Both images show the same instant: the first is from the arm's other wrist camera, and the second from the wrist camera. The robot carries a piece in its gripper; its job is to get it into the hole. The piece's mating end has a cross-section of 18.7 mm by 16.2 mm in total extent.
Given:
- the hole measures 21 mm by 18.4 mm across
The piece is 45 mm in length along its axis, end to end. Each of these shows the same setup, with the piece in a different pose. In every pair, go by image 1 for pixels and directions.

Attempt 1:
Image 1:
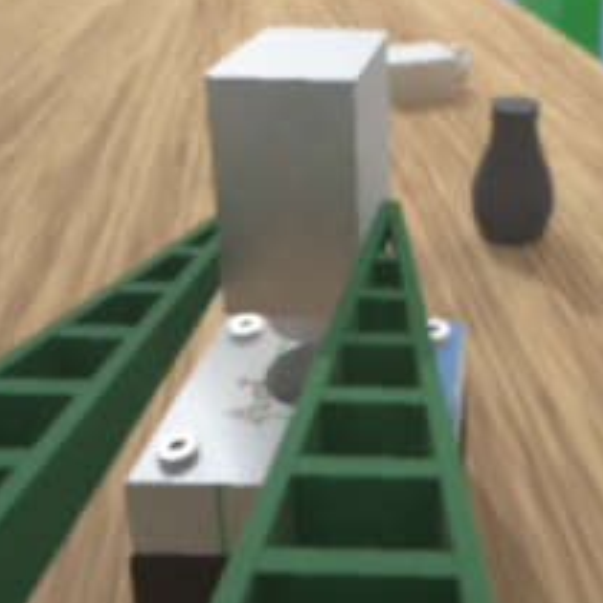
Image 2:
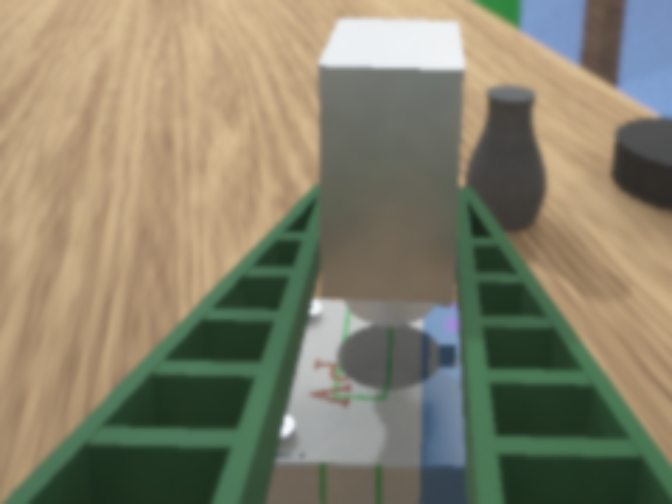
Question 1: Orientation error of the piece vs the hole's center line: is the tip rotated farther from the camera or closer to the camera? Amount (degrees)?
0 deg
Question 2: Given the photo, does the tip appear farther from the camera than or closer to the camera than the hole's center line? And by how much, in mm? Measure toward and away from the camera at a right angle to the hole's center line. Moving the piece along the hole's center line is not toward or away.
0.0 mm
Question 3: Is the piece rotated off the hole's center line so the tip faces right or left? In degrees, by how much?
0 deg
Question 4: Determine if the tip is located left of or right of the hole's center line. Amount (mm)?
0.0 mm

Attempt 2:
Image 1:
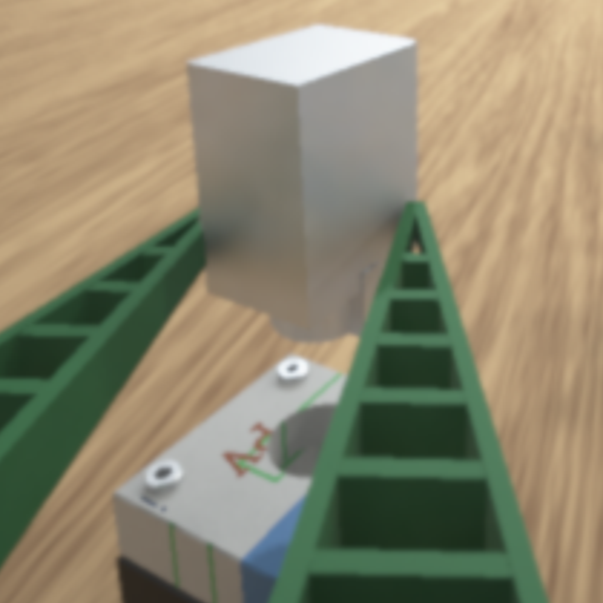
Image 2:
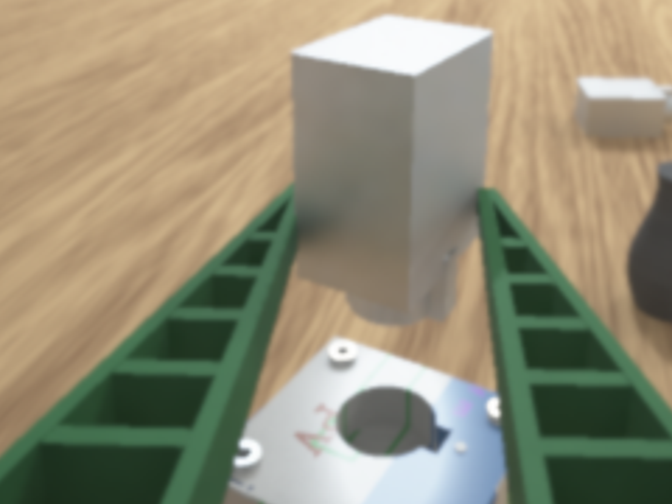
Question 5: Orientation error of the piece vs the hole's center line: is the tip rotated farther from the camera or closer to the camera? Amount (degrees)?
0 deg
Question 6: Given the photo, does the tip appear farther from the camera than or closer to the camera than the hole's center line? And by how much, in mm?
Closer, 0.7 mm
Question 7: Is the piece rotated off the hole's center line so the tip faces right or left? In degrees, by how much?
0 deg
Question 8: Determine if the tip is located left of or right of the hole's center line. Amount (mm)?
Right, 0.7 mm

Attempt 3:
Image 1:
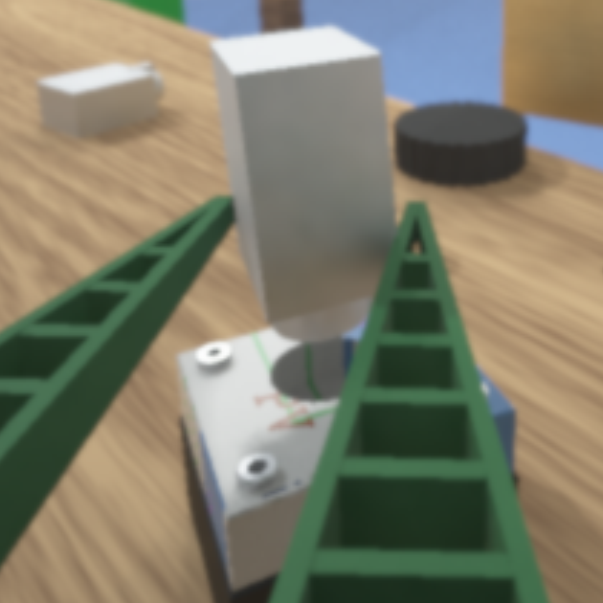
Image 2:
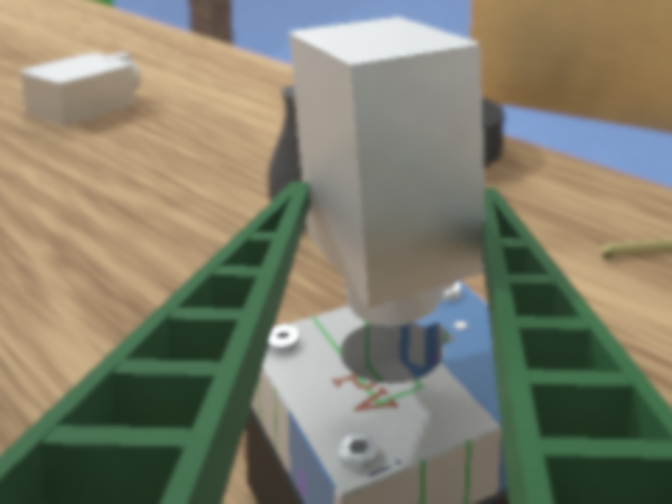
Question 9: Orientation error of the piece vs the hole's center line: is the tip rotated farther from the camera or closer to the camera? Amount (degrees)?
Closer, 3 deg
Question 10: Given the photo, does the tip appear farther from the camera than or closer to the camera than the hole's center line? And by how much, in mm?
Closer, 3.0 mm
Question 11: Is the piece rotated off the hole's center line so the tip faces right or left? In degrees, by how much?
Right, 4 deg
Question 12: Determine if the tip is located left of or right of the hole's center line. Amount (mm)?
Left, 0.2 mm

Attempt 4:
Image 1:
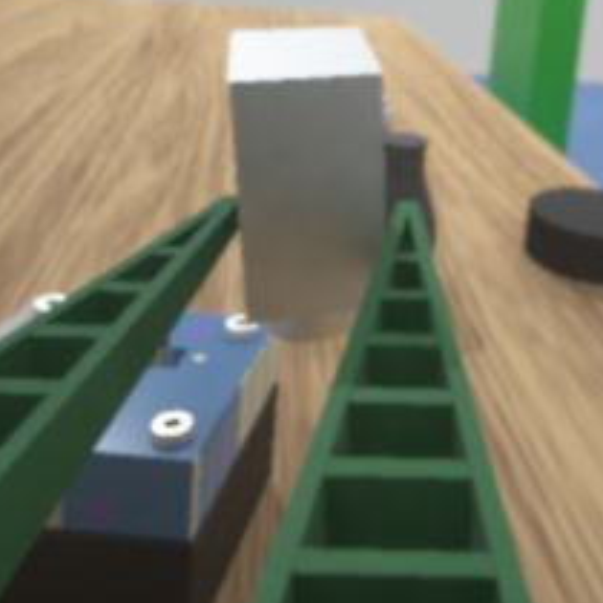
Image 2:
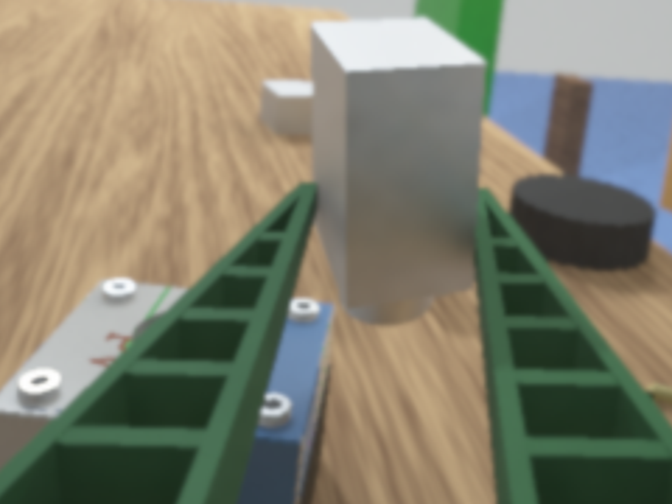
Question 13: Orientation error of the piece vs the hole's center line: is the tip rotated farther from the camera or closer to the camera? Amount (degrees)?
Farther, 4 deg
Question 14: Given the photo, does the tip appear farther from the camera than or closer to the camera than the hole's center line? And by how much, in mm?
Closer, 11.4 mm
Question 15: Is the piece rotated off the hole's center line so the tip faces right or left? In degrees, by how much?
Right, 7 deg
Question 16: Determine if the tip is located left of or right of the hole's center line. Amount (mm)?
Right, 31.3 mm

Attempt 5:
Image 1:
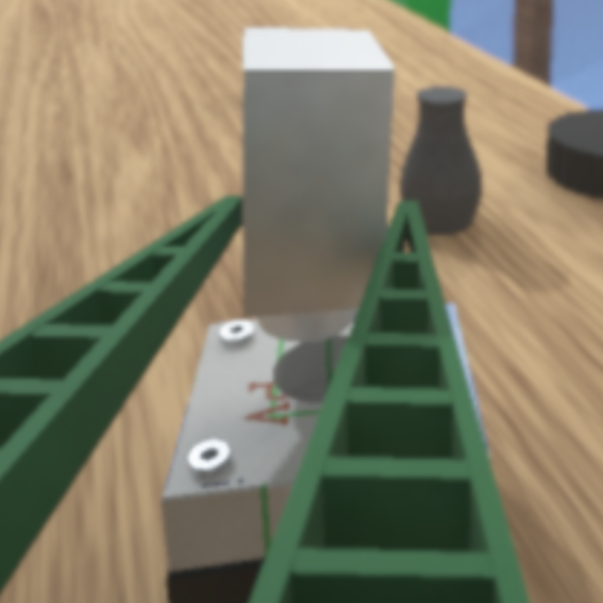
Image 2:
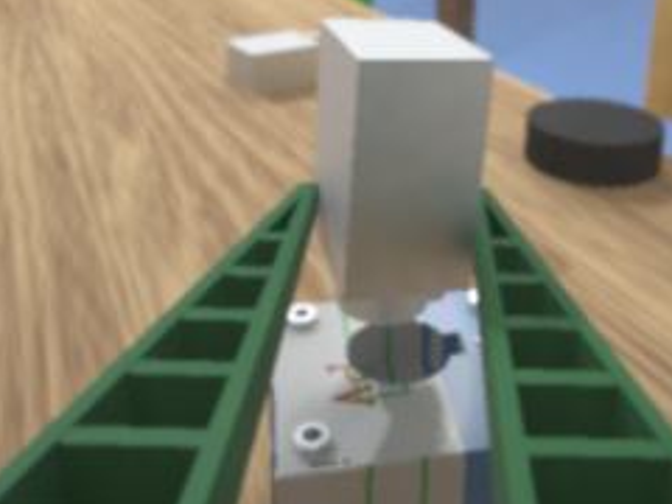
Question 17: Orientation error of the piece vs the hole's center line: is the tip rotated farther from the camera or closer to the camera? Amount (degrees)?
Closer, 2 deg
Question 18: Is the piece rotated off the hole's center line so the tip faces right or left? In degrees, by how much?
Left, 4 deg
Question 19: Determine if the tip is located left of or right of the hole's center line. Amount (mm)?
Left, 3.1 mm
